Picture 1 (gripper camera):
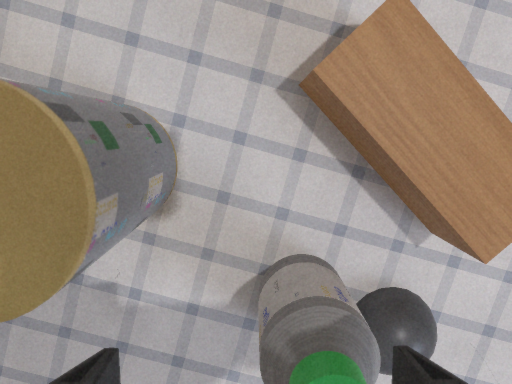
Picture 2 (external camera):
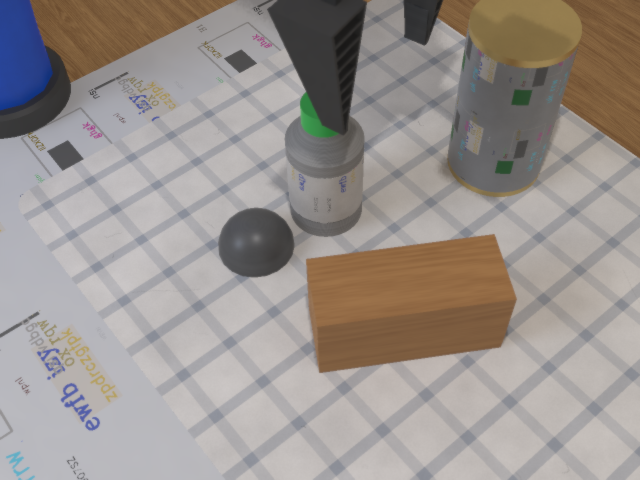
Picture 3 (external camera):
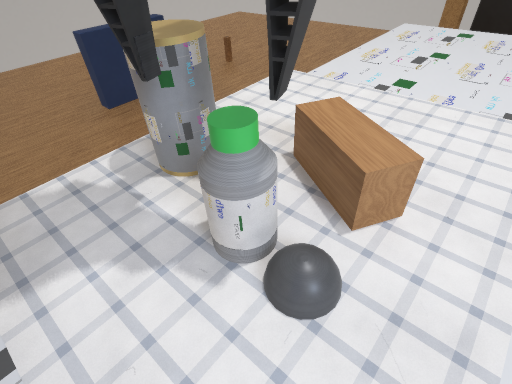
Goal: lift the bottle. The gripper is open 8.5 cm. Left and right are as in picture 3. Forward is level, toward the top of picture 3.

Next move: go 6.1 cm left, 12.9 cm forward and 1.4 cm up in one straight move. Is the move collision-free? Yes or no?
No
